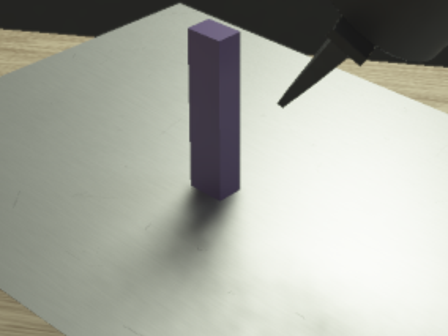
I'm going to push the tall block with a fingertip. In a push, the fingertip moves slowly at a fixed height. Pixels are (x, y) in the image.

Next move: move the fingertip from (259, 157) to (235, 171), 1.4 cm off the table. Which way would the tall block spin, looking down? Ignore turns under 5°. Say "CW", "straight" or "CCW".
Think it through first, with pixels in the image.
In the image, it goes mostly left.
The center of mass is at (214, 111). Projected to the push's height, it's at (215, 167).
The push's line passes below the center of mass.
Pushing left, below the center of mass, turns it clockwise.
Answer: CW
